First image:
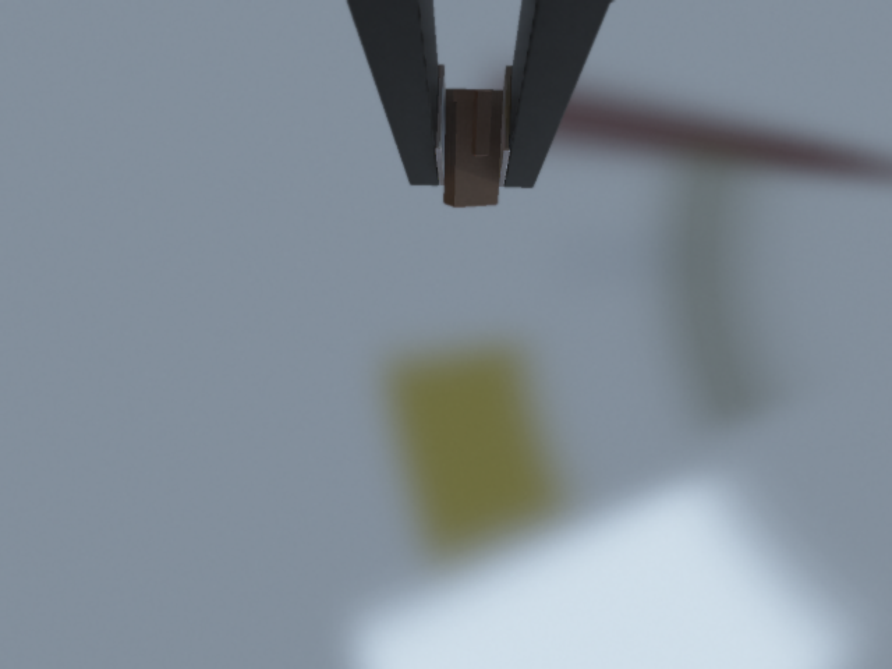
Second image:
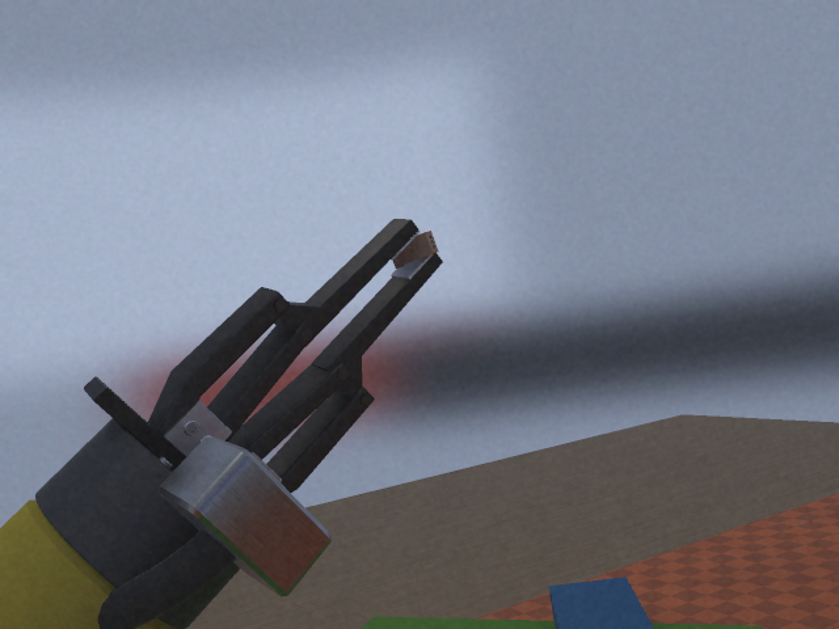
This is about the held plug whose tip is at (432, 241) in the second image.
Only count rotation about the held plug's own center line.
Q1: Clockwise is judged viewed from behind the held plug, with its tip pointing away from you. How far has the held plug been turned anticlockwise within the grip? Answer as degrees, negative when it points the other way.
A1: +29
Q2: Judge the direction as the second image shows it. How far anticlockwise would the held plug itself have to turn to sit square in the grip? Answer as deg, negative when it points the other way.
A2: +29
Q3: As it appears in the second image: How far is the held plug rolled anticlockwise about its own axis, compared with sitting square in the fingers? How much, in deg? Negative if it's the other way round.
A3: -29
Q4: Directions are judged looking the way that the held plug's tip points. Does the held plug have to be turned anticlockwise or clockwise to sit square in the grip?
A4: Clockwise
